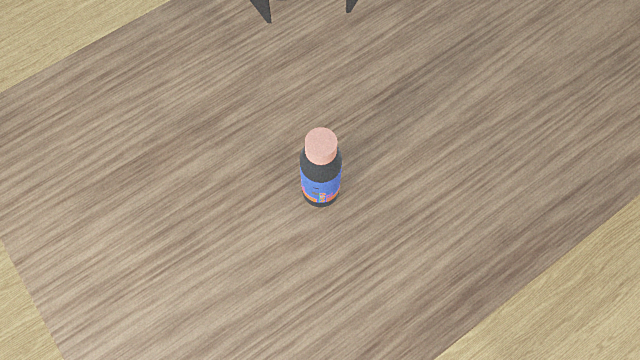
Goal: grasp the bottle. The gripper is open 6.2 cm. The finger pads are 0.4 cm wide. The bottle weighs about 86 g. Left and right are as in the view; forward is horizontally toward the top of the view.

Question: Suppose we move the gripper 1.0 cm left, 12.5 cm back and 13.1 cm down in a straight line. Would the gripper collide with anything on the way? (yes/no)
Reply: yes
